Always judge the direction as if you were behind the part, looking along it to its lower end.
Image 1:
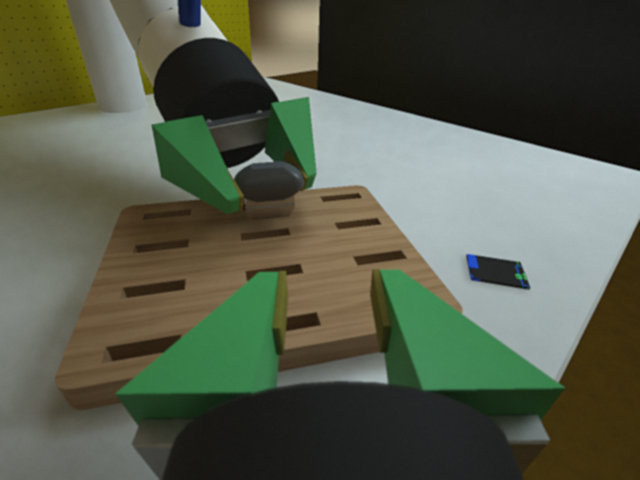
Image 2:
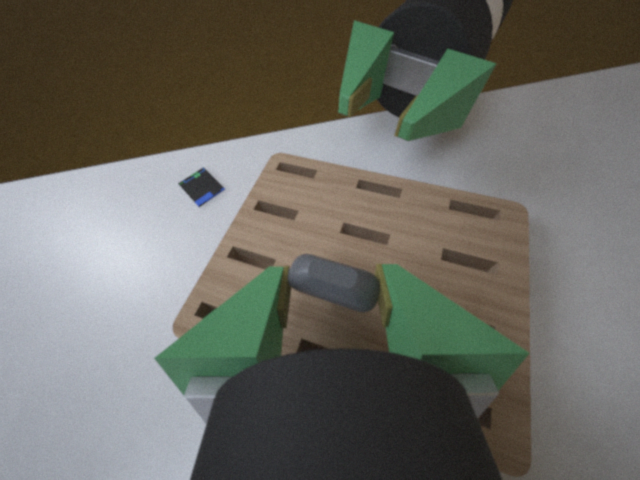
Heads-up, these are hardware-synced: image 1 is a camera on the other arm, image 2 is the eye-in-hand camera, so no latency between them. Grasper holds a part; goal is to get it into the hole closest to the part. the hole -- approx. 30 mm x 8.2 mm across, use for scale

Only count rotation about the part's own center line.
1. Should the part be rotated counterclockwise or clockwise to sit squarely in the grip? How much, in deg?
Counterclockwise, 20°
